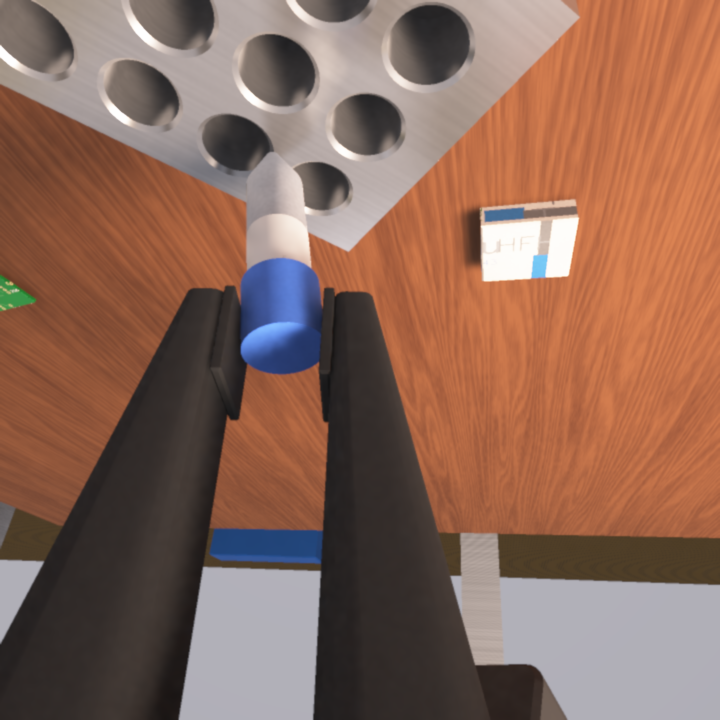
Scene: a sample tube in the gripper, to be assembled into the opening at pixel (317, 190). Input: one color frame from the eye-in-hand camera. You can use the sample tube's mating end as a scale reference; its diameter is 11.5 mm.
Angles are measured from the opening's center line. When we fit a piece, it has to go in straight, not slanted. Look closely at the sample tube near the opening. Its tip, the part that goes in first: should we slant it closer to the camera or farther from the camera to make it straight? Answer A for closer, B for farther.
A
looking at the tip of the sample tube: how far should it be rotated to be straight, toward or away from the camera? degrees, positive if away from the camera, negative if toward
-8°
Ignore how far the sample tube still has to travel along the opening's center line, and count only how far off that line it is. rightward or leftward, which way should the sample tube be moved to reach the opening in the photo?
rightward
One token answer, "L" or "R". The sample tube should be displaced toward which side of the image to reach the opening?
R
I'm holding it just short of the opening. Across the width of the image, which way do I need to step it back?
To the right.
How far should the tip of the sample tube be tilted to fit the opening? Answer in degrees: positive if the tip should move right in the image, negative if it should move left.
+10°
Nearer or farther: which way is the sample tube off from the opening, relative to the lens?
Nearer
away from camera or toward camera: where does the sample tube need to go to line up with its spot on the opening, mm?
away from camera, 7 mm
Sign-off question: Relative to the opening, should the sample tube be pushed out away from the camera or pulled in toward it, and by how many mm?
Out away from the camera, 7 mm
